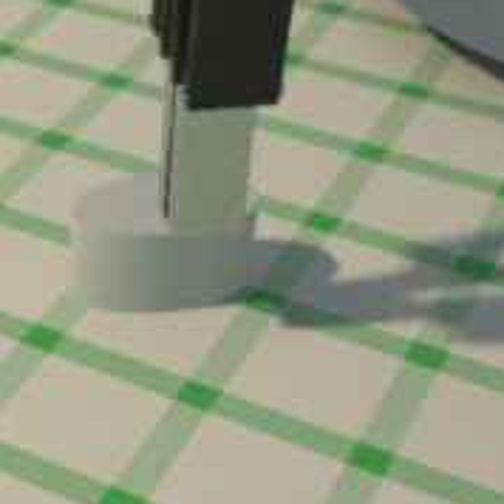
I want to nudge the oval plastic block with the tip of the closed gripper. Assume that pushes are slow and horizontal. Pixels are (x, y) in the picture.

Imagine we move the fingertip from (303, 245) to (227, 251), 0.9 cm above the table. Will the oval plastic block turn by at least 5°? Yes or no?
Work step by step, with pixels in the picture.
In the picture, it goes mostly left.
The center of mass is at (162, 241). Projected to the push's height, it's at (160, 257).
The push's line passes through the center of mass.
Pushing left, through the center of mass, slides it with almost no turn.
Answer: No
